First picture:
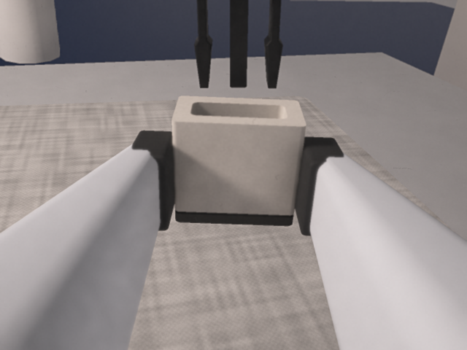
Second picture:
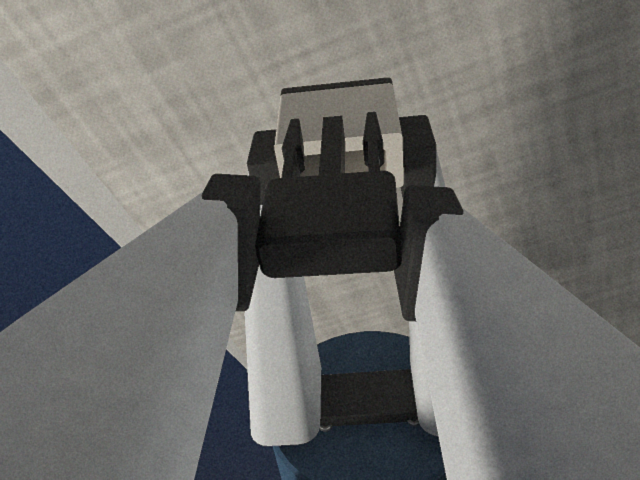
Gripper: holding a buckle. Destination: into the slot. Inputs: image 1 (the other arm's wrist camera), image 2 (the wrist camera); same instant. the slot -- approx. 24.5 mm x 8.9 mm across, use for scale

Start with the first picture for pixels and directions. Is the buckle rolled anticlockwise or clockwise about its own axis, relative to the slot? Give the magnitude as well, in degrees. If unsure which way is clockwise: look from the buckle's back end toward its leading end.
0 degrees

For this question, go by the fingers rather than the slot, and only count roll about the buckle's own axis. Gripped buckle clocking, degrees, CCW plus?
+10°

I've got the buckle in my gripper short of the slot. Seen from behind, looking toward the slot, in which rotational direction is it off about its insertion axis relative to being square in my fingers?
Counter-clockwise

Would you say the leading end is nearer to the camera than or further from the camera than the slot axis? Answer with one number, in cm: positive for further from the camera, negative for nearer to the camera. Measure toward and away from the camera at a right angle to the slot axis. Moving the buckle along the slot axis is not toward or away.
+1.29

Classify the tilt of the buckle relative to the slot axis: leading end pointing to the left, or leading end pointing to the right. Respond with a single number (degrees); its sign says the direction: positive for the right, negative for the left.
+2

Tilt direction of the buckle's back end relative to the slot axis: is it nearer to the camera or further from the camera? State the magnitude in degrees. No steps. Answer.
0 degrees
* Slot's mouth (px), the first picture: (239, 110)
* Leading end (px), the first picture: (238, 83)
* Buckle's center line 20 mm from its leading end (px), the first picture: (238, 8)
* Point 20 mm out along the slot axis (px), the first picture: (243, 30)
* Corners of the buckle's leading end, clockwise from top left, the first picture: (201, 79), (274, 79), (276, 88), (199, 88)
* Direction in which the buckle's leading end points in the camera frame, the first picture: [-0.01, 0.86, 0.50]
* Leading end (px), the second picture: (334, 129)
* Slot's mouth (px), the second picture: (340, 166)
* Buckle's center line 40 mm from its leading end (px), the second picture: (329, 236)
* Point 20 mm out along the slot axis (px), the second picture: (342, 214)
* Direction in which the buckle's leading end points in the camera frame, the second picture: [0.04, -0.66, 0.75]
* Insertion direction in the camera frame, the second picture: [0.00, -0.66, 0.75]
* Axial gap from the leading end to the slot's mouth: 0.25 cm
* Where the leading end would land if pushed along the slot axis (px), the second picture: (334, 123)
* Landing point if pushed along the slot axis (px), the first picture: (237, 92)

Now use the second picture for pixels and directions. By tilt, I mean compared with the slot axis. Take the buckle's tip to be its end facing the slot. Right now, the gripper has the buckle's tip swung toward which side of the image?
Right

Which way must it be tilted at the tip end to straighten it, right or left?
left
